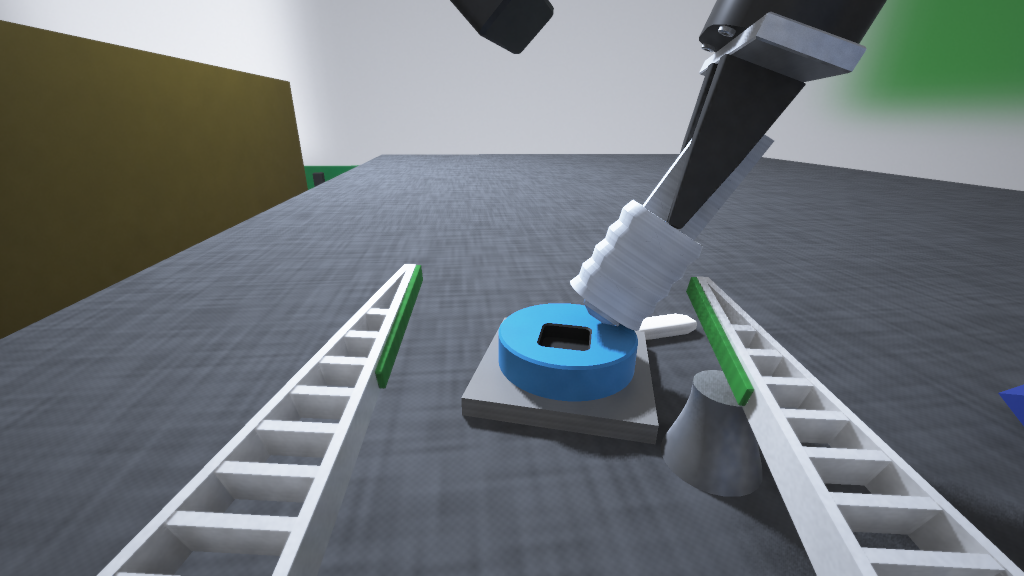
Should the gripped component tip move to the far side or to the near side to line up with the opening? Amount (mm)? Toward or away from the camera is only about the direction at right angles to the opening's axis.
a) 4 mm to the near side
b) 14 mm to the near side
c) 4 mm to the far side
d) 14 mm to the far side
b

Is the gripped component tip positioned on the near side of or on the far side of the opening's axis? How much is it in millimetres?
far side, 14 mm

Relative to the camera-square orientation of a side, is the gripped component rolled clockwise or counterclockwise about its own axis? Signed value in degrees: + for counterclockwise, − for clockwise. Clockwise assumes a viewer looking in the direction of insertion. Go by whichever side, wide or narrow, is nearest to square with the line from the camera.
9

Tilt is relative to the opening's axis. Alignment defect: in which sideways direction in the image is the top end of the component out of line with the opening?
Right

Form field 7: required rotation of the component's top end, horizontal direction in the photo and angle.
Left, 31°

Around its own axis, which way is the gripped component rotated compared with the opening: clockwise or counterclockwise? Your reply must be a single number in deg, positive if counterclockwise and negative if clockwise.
-2

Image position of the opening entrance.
(565, 336)

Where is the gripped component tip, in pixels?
(595, 315)

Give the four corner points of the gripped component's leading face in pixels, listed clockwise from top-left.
(589, 308), (603, 318), (602, 323), (588, 313)

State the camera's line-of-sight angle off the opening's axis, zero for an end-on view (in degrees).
62°

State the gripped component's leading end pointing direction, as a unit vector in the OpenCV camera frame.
[-0.52, 0.79, 0.33]

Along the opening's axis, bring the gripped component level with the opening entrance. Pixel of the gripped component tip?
(595, 323)

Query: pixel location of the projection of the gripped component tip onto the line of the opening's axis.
(565, 327)
